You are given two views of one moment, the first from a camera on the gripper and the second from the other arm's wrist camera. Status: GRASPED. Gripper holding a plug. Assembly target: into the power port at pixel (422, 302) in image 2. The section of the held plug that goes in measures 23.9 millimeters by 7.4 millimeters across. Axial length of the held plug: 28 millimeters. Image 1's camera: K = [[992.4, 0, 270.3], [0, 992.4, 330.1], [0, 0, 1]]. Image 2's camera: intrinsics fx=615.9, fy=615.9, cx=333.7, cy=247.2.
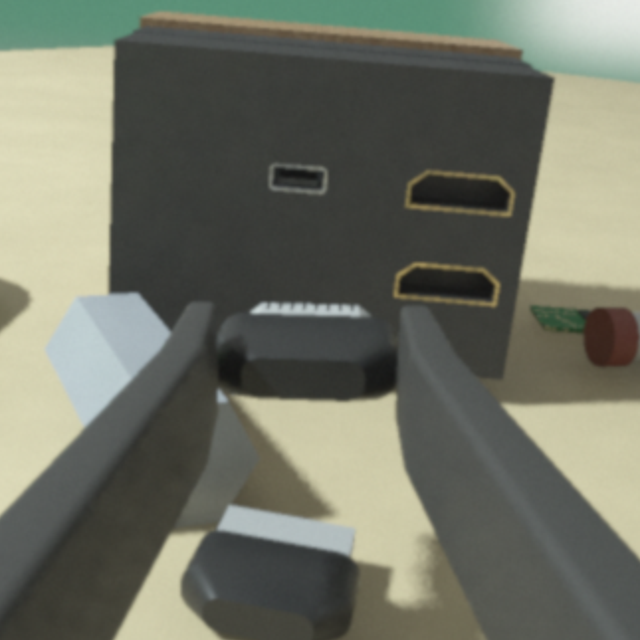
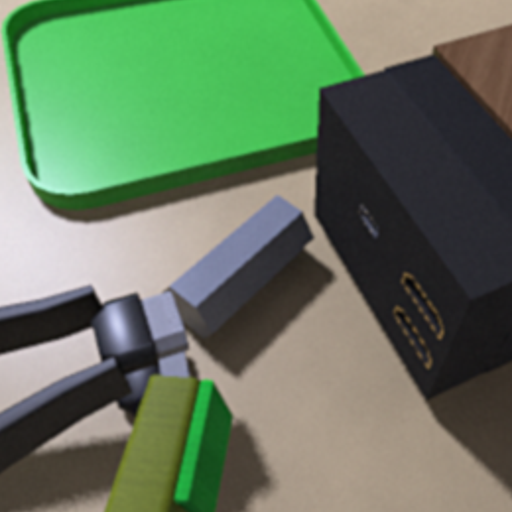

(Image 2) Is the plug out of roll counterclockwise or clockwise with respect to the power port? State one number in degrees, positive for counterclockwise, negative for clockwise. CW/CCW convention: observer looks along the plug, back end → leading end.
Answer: 4

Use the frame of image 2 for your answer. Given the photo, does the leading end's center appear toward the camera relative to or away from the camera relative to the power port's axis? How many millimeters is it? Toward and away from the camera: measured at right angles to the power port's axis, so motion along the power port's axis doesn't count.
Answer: Away, 26 mm

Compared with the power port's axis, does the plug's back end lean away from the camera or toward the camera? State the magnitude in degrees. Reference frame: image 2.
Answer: Toward, 1°

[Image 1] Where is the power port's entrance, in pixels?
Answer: (460, 192)

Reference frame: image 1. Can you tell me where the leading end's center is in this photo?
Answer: (310, 324)

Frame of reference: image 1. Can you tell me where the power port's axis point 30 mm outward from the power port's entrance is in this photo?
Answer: (480, 222)

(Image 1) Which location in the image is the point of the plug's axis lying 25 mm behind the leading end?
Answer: (303, 372)

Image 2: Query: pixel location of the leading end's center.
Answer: (179, 317)

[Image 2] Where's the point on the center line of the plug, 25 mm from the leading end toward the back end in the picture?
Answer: (107, 339)

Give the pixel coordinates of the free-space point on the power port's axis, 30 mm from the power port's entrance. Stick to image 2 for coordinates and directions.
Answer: (346, 335)

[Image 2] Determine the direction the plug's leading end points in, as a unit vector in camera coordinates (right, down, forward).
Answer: [0.91, -0.28, 0.32]

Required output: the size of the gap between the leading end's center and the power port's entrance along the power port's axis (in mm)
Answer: 78 mm

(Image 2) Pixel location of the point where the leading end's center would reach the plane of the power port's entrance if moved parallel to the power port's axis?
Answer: (371, 244)

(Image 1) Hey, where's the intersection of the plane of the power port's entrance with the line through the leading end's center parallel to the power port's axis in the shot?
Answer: (310, 219)

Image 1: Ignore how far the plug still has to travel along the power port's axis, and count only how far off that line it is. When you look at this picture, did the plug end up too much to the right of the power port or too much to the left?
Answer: left

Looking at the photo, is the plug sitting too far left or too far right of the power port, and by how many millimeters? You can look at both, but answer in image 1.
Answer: Too far left, 37 mm
